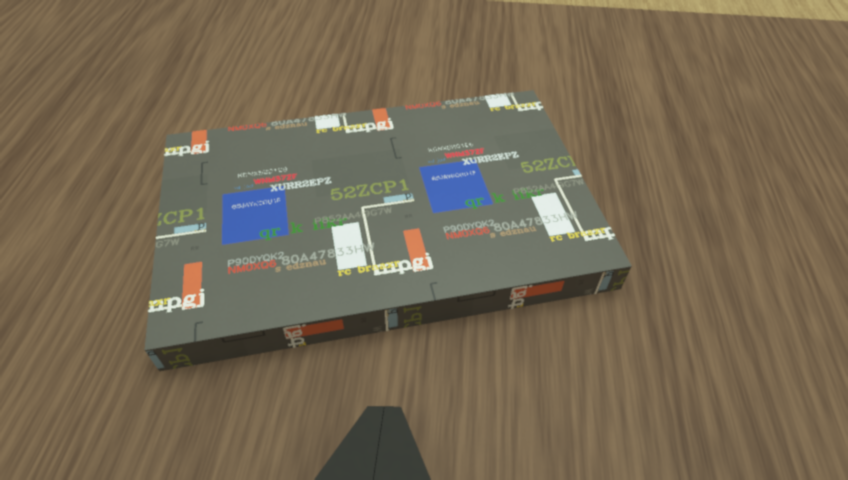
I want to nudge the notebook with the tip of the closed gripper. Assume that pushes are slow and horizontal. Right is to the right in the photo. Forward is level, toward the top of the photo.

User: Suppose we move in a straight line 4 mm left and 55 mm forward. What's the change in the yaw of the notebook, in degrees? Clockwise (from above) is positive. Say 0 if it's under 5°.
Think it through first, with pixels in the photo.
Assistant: The push goes from (384, 416) to (381, 258).
In the photo, it goes mostly up.
The center of mass is at (378, 206).
The push's line passes through the center of mass.
Pushing up, through the center of mass, slides it with almost no turn.
Answer: 0

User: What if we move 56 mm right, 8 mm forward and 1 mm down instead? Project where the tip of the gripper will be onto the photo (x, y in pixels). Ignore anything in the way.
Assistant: (580, 393)

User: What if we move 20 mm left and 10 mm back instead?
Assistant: (306, 451)

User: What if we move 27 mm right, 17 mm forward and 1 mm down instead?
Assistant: (477, 365)
